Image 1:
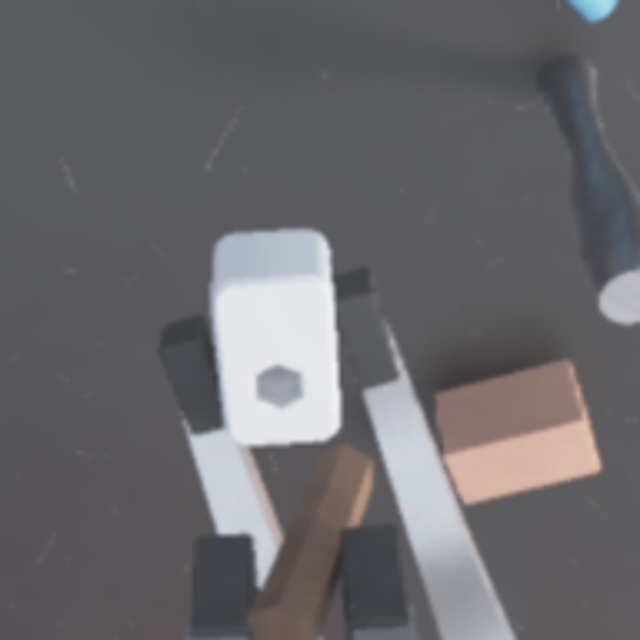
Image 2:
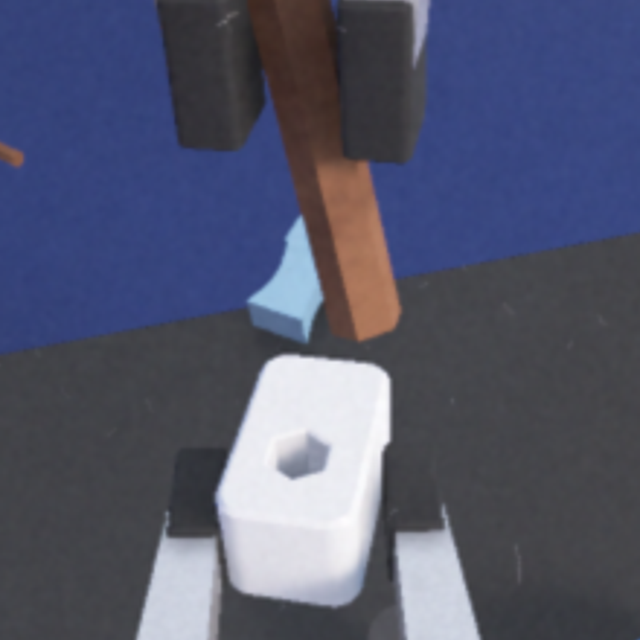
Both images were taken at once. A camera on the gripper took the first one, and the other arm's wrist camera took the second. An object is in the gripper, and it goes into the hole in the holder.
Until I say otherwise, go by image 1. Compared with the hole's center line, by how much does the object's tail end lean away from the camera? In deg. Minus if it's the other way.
-10.7
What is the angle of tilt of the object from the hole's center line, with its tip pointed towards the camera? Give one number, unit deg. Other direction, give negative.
-10.7
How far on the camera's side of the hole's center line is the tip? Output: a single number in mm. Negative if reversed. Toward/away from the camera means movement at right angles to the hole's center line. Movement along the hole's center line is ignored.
0
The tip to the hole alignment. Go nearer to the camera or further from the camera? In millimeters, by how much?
0 mm
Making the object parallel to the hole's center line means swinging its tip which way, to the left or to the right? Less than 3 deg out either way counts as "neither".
Left
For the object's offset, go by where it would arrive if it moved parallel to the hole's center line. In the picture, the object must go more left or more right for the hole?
More left
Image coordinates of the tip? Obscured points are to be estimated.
[345, 470]
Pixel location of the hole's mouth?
[278, 387]
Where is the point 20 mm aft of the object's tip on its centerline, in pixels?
[317, 542]
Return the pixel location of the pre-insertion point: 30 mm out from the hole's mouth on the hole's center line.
[280, 509]
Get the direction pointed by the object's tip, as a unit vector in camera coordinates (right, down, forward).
[0.20, -0.37, 0.91]
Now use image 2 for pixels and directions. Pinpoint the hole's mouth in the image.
[298, 453]
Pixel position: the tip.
[366, 322]
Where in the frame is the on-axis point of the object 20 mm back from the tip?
[327, 159]
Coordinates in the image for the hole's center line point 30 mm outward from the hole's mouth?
[282, 268]
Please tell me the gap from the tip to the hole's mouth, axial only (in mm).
23
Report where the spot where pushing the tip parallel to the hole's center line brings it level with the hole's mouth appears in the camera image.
[370, 460]
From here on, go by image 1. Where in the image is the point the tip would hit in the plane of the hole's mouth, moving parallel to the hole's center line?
[337, 381]
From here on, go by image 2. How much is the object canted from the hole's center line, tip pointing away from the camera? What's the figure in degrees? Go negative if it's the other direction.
-13.6
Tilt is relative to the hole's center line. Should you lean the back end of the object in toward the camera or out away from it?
toward
